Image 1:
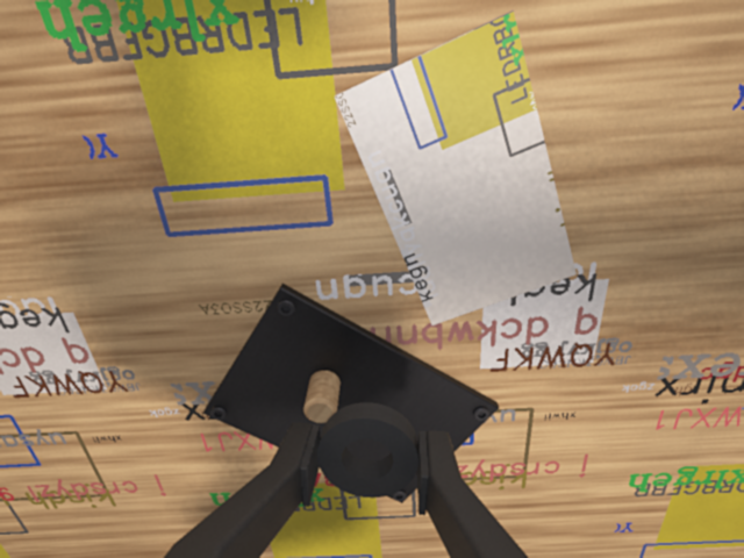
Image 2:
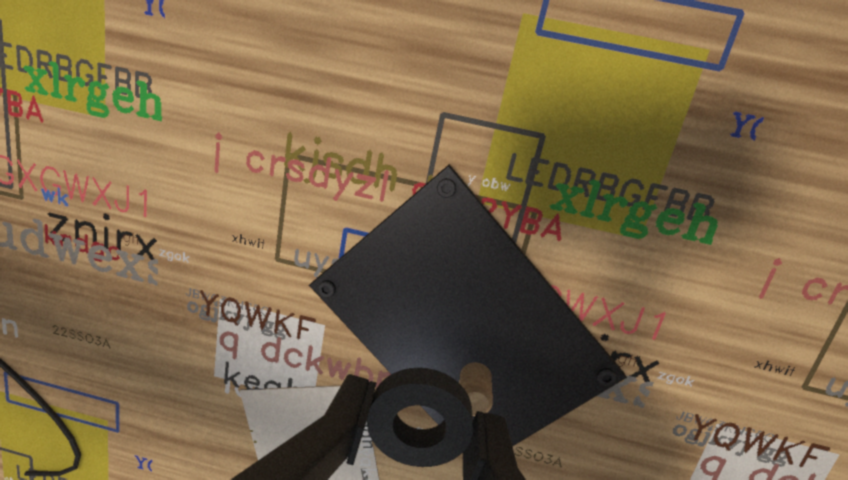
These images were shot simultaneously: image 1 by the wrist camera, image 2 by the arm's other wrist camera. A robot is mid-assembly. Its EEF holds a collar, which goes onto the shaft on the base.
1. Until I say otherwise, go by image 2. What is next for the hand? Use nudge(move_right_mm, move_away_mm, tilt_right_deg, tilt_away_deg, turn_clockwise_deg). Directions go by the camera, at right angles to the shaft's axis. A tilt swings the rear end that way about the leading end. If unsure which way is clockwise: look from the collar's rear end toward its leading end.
nudge(17.2, 4.2, -3, -5, 0)
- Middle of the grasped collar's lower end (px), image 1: (369, 441)
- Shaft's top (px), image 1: (319, 413)
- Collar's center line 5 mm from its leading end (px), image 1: (368, 453)
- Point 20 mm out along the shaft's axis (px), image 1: (312, 459)
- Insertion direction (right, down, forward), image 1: [0.01, -0.43, 0.90]
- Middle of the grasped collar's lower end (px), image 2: (421, 408)
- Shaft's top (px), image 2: (475, 403)
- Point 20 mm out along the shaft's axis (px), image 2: (474, 446)
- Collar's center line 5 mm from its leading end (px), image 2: (420, 420)
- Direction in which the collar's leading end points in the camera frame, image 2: [0.08, -0.35, 0.93]
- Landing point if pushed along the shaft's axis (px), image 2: (426, 385)
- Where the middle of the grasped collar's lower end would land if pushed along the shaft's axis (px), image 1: (369, 414)
